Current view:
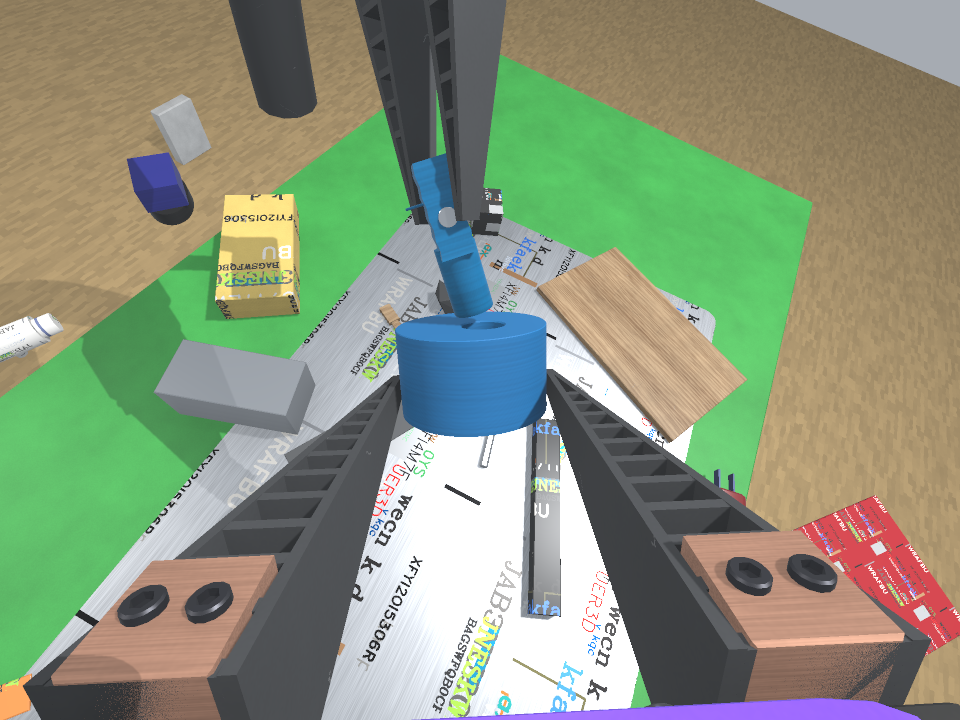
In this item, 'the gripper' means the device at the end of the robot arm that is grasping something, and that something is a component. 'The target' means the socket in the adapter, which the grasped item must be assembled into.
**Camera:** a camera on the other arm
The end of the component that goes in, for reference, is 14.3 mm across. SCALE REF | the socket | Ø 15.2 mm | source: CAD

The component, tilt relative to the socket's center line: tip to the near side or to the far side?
far side
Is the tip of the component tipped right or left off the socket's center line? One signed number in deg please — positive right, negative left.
+14
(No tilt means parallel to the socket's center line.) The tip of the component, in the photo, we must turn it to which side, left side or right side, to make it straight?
left
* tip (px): (474, 310)
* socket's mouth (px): (482, 324)
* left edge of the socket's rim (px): (461, 325)
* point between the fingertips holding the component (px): (445, 222)
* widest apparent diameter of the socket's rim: 43 px
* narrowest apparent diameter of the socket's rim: 8 px
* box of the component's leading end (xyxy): [456, 302, 492, 317]
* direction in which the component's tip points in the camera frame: [0.28, 0.88, 0.38]
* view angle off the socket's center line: 79°
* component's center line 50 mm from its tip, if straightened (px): (467, 157)
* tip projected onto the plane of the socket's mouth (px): (474, 322)
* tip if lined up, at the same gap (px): (482, 312)
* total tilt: 16°
